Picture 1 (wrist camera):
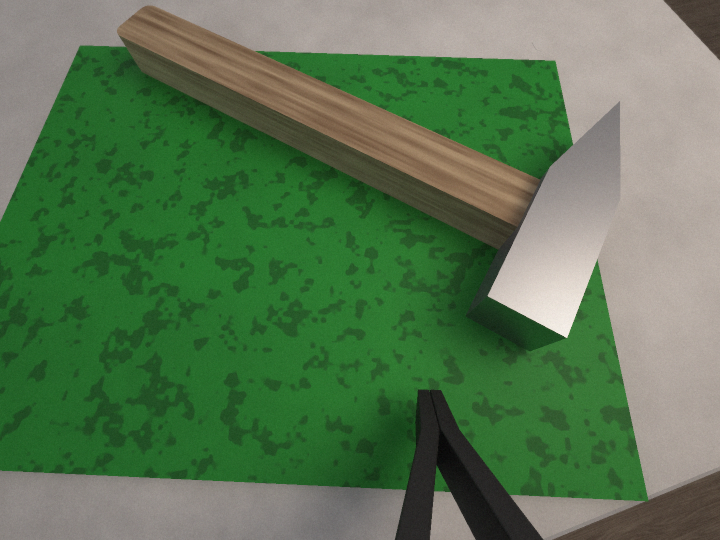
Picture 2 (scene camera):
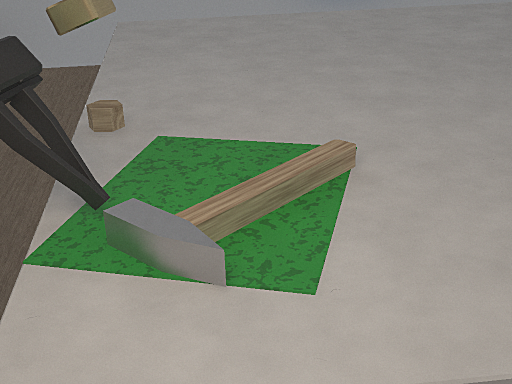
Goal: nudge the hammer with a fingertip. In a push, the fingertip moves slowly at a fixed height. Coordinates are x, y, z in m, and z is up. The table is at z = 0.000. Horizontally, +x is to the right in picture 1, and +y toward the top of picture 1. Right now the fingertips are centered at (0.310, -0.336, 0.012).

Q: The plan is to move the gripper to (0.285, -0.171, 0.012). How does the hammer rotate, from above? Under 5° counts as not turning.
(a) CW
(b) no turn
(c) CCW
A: a
